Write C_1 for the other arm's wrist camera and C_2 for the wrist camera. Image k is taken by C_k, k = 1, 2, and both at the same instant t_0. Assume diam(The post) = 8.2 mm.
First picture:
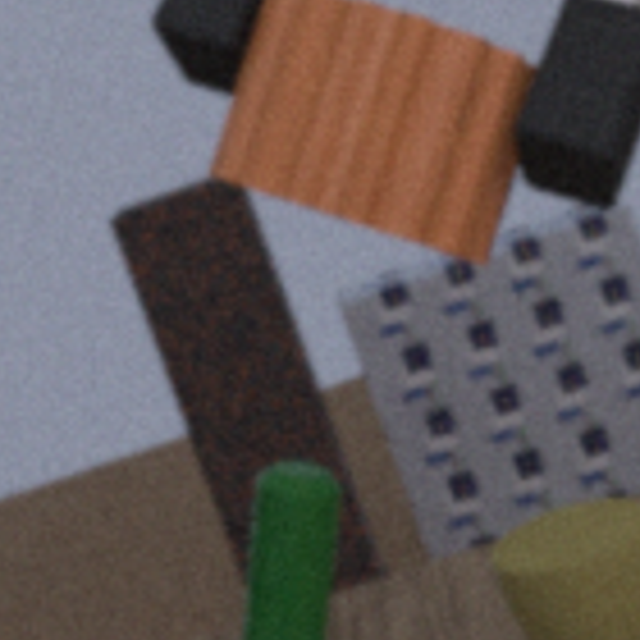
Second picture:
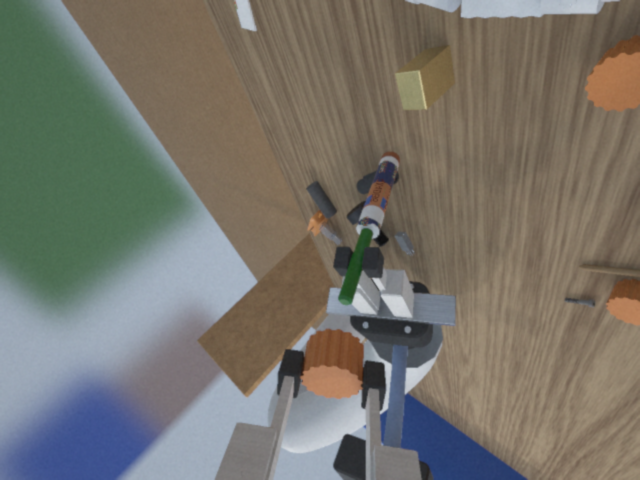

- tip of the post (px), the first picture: (300, 469)
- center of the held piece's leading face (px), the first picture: (346, 220)
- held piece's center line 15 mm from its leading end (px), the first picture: (395, 70)
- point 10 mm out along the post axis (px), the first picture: (311, 367)
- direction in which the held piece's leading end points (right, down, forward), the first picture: [-0.31, 0.95, -0.03]
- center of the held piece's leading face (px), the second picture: (335, 346)
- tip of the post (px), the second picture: (344, 302)
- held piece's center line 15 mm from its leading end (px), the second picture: (332, 375)
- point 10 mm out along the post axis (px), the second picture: (339, 318)
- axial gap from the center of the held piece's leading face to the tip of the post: 24.6 mm
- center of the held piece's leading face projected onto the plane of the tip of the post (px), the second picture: (348, 304)
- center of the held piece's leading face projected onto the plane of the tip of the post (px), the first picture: (320, 475)
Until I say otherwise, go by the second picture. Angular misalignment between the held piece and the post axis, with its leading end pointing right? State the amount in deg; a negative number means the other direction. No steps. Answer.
-9
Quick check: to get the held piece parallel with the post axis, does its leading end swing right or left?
right
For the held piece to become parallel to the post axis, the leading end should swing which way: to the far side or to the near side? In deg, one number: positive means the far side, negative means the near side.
-10
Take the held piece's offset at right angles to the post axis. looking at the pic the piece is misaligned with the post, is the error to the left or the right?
to the right
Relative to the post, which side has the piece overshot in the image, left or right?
Right
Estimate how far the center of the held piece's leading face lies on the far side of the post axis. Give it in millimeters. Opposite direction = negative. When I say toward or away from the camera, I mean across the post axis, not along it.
0.7
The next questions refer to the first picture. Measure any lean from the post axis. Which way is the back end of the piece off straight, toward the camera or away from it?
Away from the camera, by 5°.
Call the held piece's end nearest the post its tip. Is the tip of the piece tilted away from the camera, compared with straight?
No
